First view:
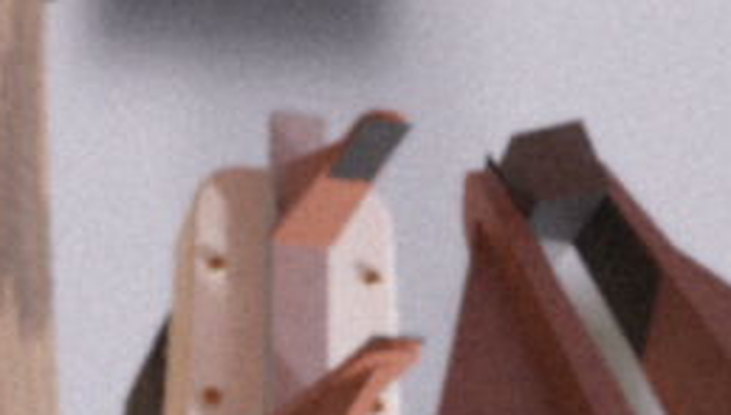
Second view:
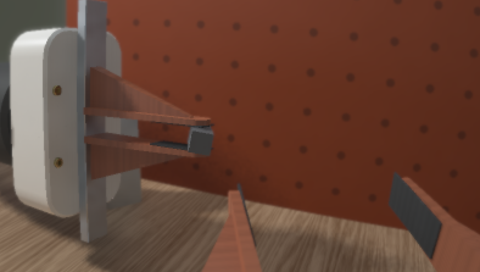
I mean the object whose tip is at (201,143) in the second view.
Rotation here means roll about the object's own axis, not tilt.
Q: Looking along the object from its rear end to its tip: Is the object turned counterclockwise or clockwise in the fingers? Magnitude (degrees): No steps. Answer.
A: 9° counterclockwise
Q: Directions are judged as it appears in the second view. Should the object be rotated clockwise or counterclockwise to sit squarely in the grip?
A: Counterclockwise
